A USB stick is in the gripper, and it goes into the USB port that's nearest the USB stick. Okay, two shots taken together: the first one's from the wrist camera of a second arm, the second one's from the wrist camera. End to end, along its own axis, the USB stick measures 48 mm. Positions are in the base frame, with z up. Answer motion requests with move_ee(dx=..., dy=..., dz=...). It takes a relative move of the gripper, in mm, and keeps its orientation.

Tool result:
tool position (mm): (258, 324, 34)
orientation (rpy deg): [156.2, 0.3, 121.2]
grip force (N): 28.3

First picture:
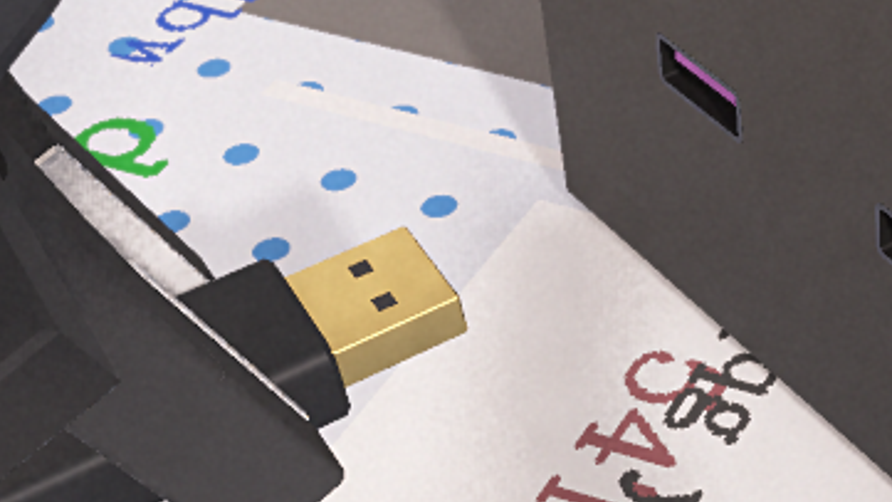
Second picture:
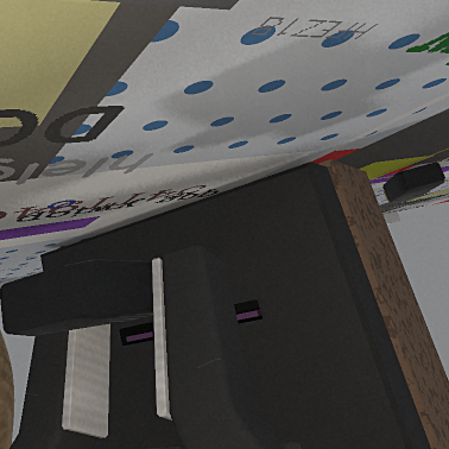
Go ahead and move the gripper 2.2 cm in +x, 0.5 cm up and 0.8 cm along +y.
move_ee(dx=22, dy=8, dz=5)
